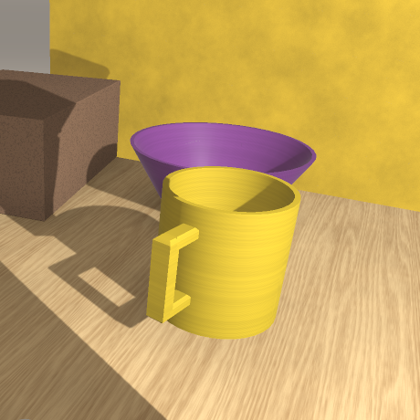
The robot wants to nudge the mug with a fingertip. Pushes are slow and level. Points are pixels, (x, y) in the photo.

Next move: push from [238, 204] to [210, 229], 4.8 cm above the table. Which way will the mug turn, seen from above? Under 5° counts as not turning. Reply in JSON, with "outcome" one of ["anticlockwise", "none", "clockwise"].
{"outcome": "anticlockwise"}
